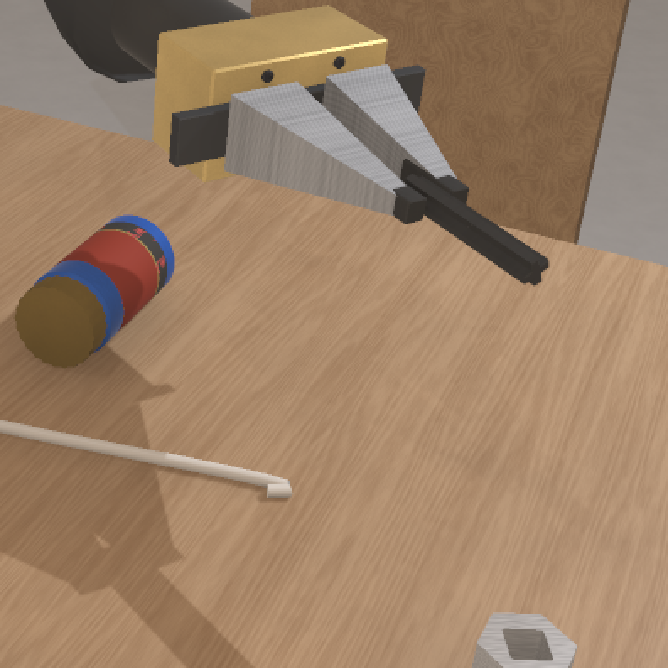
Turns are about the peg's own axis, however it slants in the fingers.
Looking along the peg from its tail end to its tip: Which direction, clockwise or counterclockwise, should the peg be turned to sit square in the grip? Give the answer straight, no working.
counterclockwise
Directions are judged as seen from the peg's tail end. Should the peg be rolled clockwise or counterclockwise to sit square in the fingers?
counterclockwise
